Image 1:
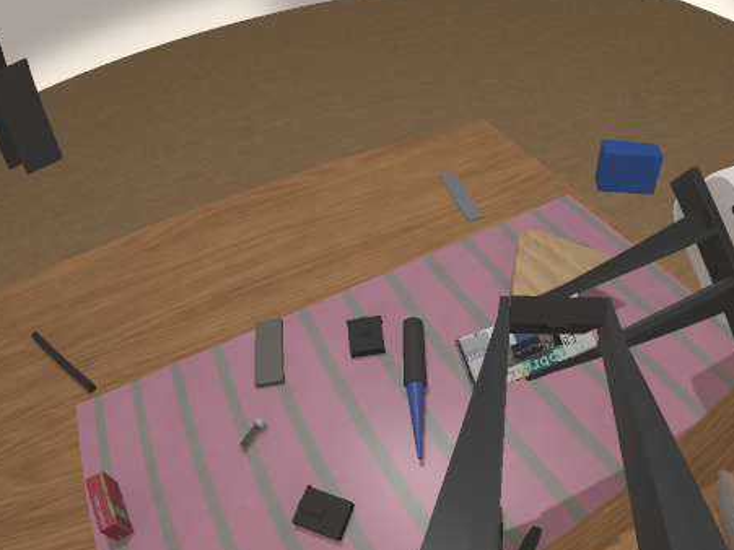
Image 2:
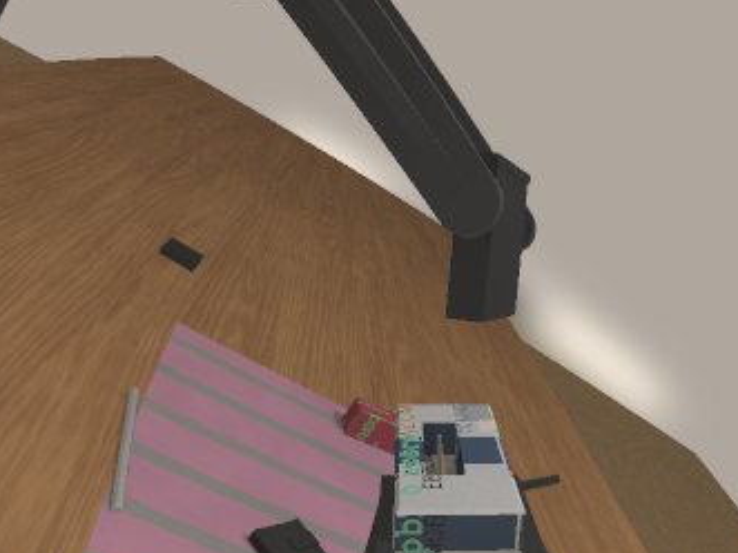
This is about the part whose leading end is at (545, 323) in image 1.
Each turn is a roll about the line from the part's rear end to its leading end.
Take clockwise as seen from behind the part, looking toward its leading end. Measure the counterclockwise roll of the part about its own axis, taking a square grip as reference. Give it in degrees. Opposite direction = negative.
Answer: 0
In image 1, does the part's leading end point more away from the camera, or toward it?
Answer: Away
